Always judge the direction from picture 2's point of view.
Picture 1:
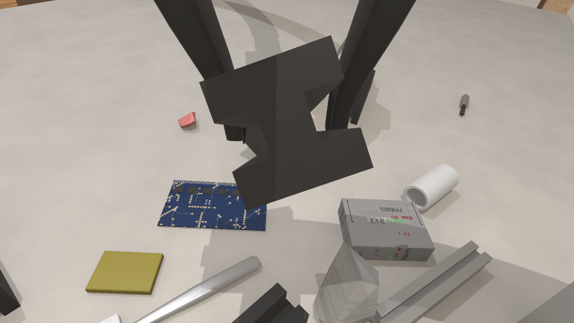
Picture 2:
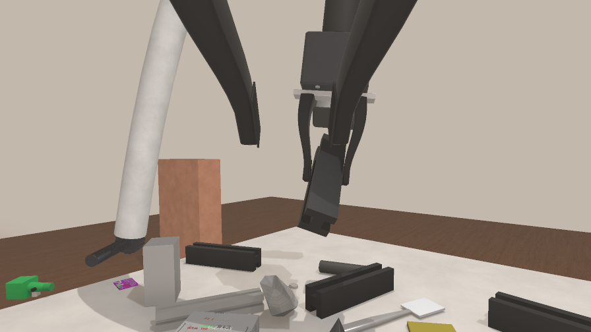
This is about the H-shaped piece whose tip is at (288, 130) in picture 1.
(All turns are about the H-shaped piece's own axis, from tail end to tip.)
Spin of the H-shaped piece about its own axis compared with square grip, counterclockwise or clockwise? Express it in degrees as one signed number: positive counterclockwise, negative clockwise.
-19
